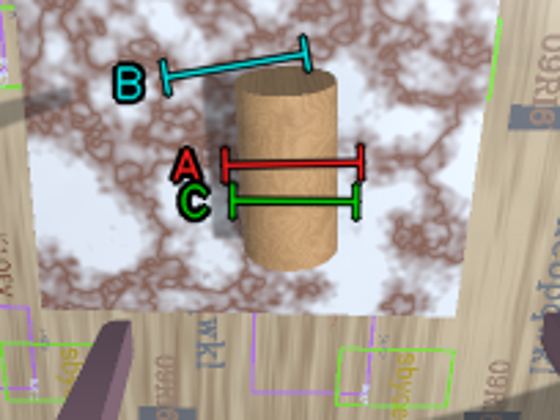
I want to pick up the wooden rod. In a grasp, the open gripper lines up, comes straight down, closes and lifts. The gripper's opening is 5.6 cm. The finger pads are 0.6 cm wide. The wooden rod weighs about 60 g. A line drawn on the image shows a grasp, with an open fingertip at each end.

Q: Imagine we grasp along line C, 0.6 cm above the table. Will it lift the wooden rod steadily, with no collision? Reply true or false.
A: true
